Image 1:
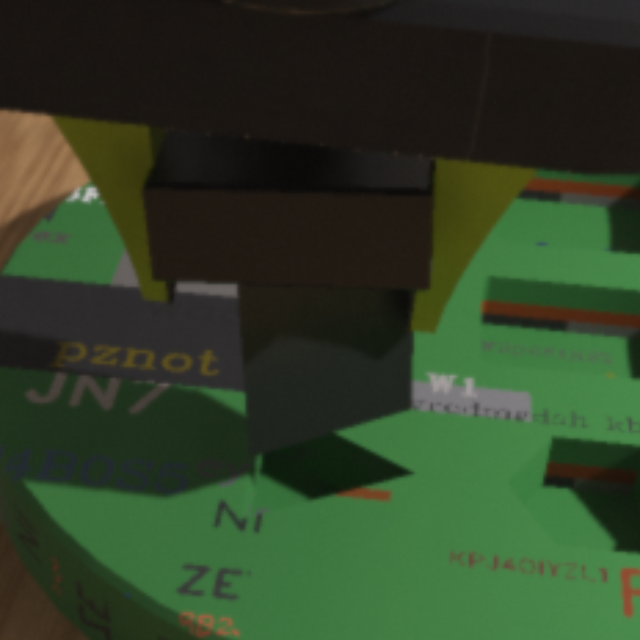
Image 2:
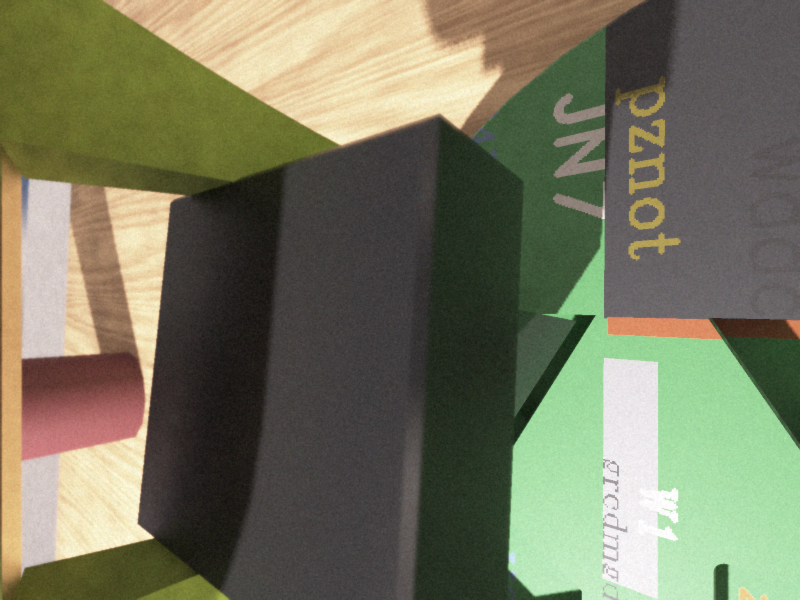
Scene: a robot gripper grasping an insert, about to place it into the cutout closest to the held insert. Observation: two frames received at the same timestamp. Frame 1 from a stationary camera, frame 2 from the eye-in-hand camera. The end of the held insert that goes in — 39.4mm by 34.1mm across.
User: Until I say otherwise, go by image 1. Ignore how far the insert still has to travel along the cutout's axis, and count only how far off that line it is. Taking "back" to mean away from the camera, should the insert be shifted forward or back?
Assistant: forward
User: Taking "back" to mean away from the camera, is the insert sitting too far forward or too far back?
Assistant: too far back
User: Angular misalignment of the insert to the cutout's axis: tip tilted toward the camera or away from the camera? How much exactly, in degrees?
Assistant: toward, 1°
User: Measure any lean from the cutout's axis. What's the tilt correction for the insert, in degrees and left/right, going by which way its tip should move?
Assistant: 4° left
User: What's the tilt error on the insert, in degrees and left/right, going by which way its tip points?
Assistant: 4° right
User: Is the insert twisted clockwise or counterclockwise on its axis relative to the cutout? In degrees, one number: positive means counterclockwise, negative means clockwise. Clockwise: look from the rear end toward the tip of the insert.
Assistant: 0
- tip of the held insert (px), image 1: x=311, y=404
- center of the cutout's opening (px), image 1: x=307, y=461
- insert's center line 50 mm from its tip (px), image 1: x=304, y=208
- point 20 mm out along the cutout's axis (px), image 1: x=311, y=393
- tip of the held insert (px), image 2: x=494, y=363
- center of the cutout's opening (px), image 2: x=512, y=358
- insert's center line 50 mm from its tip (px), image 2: x=353, y=370
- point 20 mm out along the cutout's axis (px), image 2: x=478, y=365
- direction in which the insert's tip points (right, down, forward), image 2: [0.61, 0.10, 0.79]
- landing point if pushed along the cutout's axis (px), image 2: x=518, y=358
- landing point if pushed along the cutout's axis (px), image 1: x=307, y=456
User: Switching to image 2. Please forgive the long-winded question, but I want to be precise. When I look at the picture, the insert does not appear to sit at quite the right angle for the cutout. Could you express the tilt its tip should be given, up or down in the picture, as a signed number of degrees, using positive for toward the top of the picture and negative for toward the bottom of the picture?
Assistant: +4°
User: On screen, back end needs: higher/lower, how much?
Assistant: Lower, 4°
